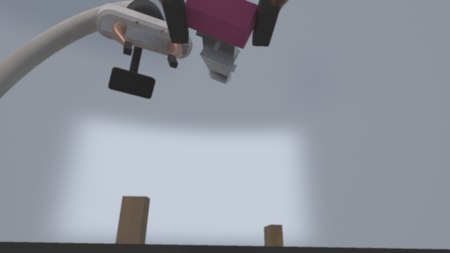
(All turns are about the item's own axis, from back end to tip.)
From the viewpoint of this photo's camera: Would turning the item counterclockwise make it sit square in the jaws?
yes
